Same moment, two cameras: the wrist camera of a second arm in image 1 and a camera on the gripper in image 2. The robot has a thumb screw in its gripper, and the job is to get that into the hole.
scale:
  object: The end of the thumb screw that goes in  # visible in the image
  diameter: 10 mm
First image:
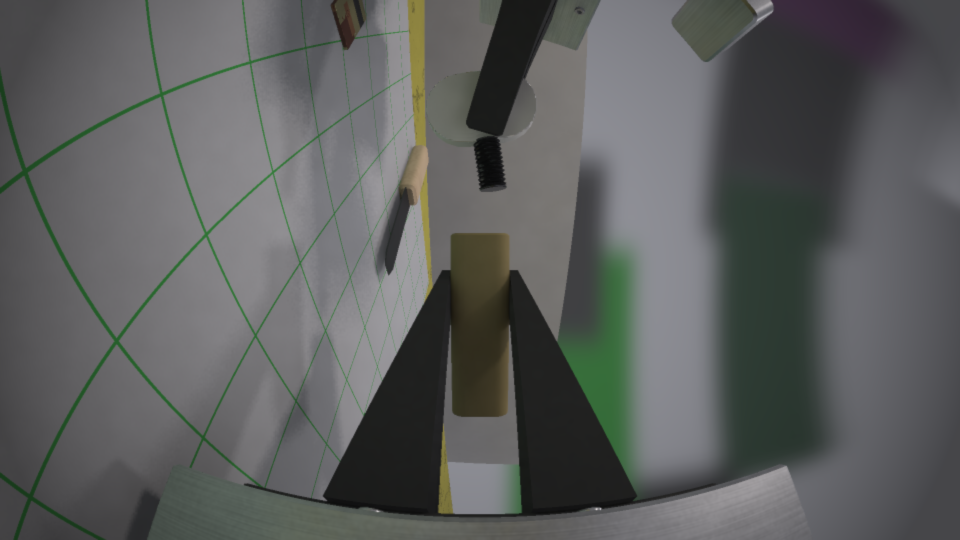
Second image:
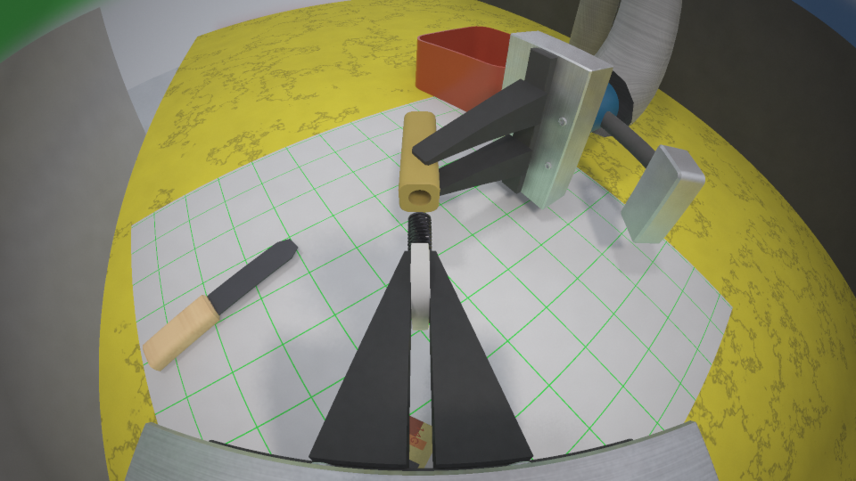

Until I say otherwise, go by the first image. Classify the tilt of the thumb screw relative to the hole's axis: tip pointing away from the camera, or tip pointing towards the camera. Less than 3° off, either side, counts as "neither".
neither

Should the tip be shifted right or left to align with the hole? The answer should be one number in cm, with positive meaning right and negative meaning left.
-0.41

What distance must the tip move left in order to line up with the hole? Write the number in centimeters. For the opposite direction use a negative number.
0.41

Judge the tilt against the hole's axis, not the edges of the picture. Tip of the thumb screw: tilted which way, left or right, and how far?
7° to the right

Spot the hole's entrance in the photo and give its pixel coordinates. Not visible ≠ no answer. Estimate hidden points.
[481, 234]

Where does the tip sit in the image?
[493, 189]

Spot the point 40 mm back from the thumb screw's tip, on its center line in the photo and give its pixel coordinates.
[478, 86]

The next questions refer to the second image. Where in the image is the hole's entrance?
[419, 198]

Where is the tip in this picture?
[419, 218]

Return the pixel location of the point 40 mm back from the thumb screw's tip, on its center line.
[420, 310]

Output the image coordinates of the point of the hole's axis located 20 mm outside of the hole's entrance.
[419, 231]

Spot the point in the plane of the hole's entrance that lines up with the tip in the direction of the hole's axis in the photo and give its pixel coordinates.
[419, 191]

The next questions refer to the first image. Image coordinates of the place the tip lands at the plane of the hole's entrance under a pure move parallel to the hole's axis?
[493, 234]

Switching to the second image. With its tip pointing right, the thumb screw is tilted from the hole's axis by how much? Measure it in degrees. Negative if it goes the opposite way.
-1
